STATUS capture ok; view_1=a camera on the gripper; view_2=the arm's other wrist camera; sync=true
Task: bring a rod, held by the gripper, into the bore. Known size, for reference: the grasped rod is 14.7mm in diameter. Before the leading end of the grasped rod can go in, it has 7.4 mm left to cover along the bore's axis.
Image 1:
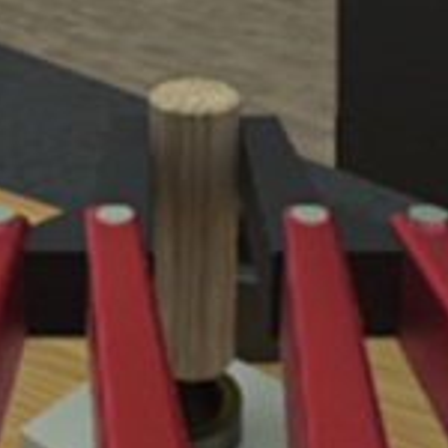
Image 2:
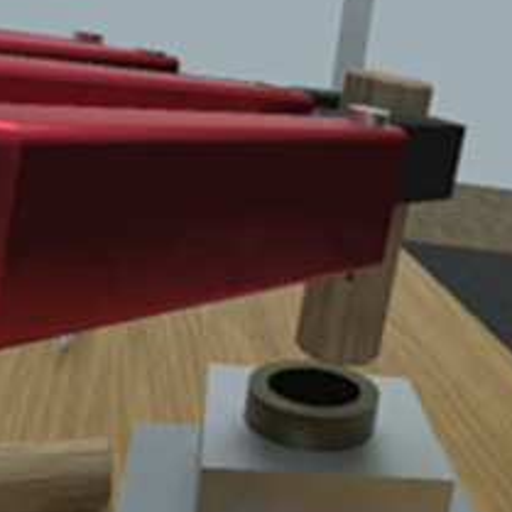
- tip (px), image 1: [190, 356]
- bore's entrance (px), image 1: [176, 398]
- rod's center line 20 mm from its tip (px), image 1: [192, 250]
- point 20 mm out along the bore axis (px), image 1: [172, 295]
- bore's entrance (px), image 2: [314, 386]
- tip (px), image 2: [336, 349]
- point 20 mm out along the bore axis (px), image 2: [330, 274]
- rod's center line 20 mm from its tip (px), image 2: [358, 237]
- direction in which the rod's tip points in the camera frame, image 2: [-0.20, 0.97, 0.11]
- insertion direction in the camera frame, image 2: [-0.15, 0.98, 0.11]
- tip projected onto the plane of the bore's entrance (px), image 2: [330, 390]
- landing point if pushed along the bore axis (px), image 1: [191, 393]
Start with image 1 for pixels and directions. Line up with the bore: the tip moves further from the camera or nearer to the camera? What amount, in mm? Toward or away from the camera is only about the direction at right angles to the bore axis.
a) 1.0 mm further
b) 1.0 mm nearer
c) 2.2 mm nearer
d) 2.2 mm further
b
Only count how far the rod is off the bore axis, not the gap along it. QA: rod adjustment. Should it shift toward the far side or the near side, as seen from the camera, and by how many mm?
Near side, 1.0 mm
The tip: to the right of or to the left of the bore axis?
right
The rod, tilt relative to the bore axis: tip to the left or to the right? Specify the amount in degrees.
left, 2°
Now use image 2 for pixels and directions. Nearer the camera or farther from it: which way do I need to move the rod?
Farther from it.
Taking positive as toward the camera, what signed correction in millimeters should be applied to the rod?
-1.0 mm
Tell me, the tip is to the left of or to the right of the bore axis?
right
